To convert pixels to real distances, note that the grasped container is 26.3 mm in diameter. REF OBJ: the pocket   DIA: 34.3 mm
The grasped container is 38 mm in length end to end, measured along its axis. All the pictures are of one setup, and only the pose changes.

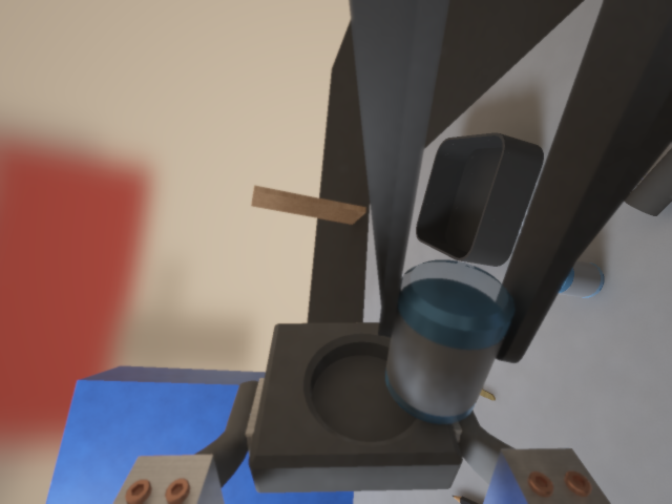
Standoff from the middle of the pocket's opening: 0.6 mm

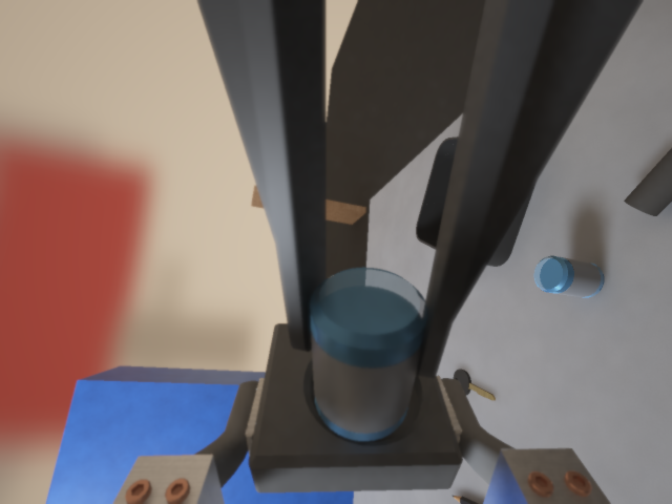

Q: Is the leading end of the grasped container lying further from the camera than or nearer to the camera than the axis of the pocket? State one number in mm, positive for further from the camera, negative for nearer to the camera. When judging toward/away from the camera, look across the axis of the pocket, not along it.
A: -6.8
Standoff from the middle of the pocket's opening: 1.5 mm

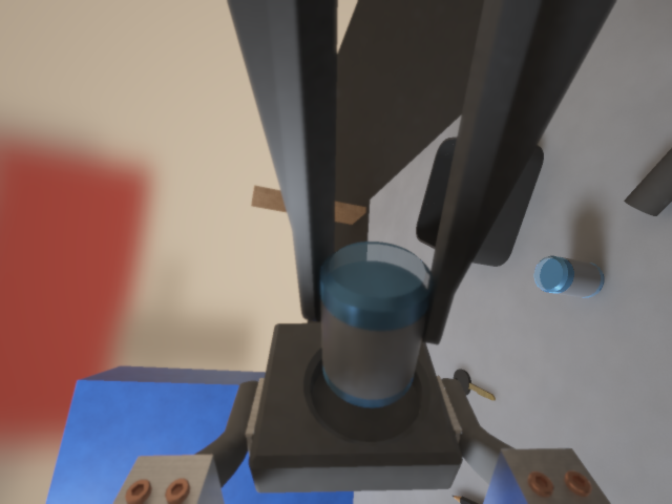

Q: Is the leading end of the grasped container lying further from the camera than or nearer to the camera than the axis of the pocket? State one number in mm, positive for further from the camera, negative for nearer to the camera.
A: 0.0
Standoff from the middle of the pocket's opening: 5.2 mm

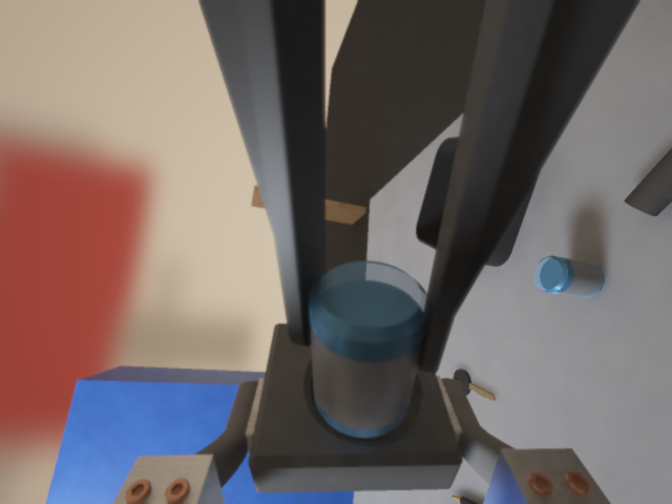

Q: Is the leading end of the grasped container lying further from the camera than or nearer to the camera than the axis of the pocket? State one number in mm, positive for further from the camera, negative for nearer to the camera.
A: -7.1
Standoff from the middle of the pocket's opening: 3.8 mm

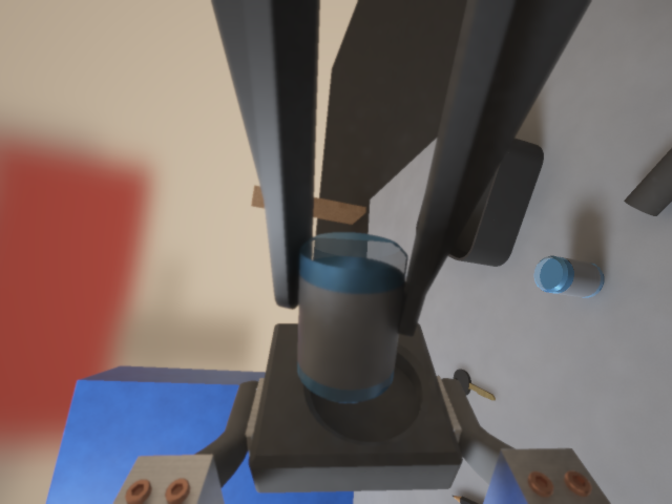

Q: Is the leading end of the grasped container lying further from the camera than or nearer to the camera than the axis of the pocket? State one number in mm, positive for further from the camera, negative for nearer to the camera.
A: -5.0
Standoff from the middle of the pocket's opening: 9.2 mm

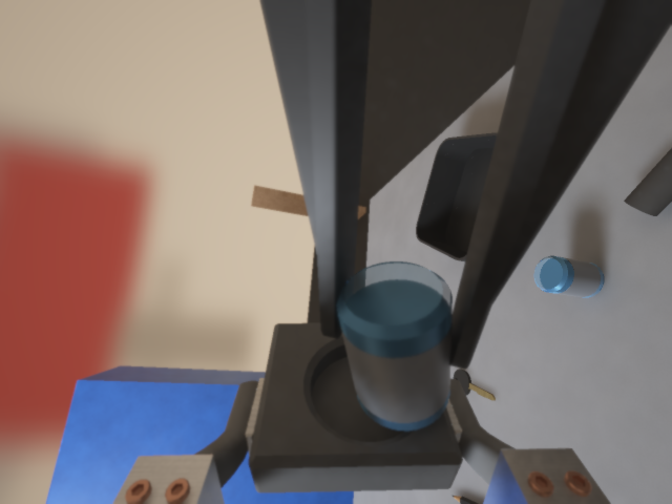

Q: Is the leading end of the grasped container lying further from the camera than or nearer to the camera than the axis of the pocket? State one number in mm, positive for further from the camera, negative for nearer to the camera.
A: -1.8
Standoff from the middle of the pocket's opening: 2.1 mm
